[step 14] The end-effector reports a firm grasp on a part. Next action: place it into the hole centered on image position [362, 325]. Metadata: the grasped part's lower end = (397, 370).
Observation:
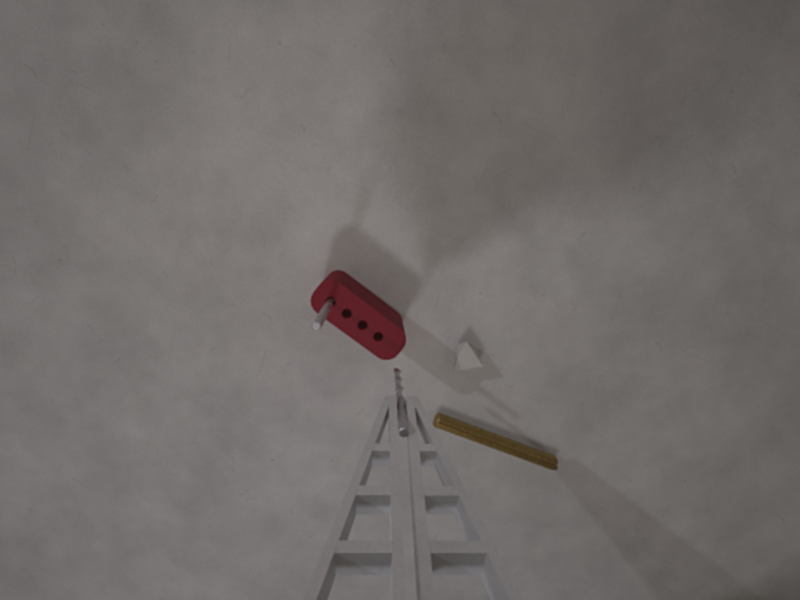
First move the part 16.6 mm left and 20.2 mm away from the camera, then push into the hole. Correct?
No. That move goes the wrong way. Move the part 16.6 mm left and 20.2 mm toward the camera. Then slide it straight in.
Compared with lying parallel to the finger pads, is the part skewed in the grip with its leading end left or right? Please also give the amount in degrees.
0 deg
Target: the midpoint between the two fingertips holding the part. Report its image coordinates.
(400, 401)
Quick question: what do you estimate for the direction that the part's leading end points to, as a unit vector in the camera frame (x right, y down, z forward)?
[-0.03, -0.23, 0.97]
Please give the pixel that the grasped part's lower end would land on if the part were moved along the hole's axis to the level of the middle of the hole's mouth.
(396, 365)
